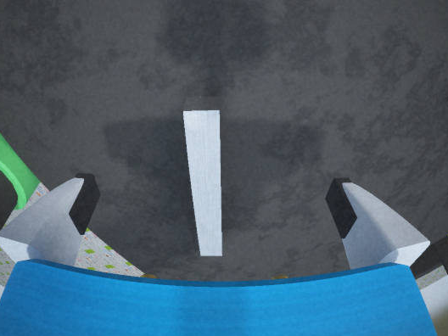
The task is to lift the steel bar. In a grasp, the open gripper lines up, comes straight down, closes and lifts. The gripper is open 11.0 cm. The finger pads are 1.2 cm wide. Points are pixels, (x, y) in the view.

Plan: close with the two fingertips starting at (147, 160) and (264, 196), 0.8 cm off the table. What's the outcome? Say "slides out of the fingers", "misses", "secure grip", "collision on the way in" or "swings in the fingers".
swings in the fingers
